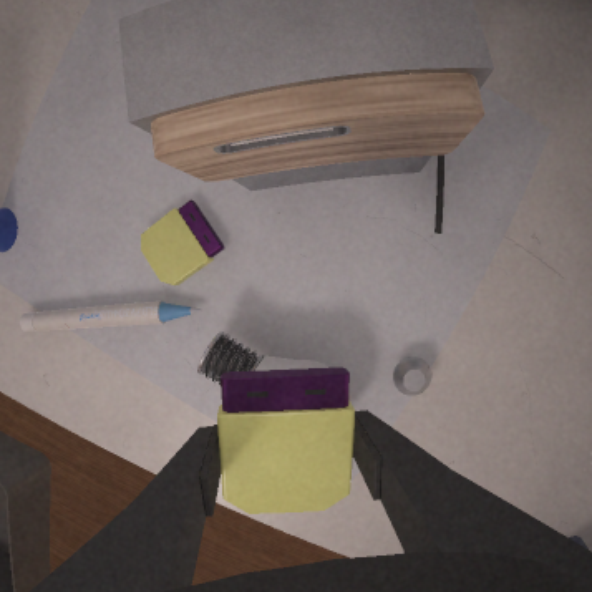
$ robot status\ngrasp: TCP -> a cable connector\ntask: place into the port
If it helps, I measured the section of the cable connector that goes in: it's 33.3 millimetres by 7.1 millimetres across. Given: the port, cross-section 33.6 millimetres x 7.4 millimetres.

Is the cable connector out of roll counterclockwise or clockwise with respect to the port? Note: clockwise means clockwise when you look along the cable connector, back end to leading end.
Clockwise
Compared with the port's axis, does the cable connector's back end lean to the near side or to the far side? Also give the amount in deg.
Far side, 2°
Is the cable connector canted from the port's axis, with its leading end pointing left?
No
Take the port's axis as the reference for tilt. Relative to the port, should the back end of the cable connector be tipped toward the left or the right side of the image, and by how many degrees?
Toward the right side, 4 degrees
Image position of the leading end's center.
x=285, y=373
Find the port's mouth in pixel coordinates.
x=281, y=139
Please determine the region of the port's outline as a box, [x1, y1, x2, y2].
[218, 127, 347, 152]
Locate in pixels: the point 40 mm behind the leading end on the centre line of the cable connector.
x=286, y=504
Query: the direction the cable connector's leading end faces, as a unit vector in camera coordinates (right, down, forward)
[-0.07, -0.97, -0.25]
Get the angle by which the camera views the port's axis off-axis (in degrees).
73°
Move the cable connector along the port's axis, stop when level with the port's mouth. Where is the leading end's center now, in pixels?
x=256, y=140
